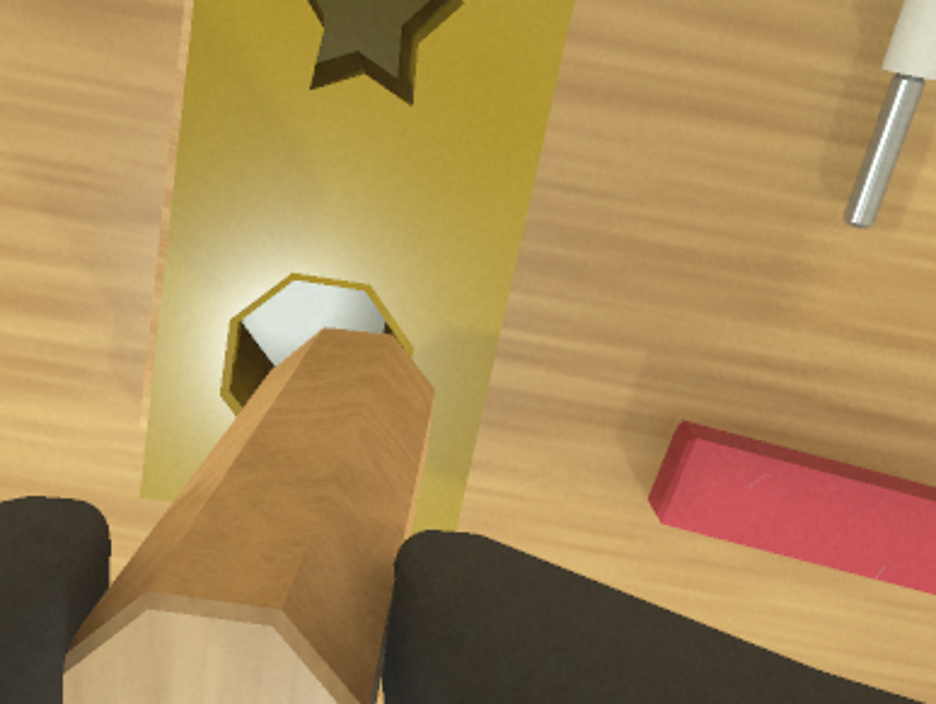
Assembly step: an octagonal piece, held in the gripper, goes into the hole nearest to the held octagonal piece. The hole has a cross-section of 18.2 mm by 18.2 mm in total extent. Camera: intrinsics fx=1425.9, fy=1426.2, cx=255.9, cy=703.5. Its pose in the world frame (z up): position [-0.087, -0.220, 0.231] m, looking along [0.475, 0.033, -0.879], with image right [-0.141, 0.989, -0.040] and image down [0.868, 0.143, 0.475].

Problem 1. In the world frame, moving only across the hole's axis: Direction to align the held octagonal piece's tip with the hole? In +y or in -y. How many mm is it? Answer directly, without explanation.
-y, 3.5 mm
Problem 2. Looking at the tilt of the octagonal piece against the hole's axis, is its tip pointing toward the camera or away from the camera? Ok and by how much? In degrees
away, 4 deg
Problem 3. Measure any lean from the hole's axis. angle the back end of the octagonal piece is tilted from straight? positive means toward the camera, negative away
+4°
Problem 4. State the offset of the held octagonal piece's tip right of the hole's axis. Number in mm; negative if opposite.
3.4
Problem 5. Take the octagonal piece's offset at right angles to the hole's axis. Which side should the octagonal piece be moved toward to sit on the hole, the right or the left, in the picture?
left
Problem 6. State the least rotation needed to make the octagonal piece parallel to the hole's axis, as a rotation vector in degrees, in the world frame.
[-7, 3, 0]
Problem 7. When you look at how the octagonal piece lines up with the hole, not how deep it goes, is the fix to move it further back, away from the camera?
No
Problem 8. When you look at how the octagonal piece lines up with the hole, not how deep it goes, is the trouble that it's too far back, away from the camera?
Yes
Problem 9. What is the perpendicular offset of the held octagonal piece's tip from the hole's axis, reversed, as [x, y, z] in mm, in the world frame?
[-0.1, -3.5, 0.0]
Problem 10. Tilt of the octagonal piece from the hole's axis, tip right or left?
right
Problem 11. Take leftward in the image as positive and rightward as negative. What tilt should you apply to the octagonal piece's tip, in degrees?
7°
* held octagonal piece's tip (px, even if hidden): [349, 412]
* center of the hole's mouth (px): [315, 371]
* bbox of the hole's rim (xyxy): [230, 283, 402, 454]
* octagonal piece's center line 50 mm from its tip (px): [278, 574]
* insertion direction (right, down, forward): [0.04, -0.47, 0.88]
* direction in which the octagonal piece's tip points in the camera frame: [0.16, -0.41, 0.90]
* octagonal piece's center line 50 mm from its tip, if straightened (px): [362, 622]
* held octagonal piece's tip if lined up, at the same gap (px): [315, 406]
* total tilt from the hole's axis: 8 deg
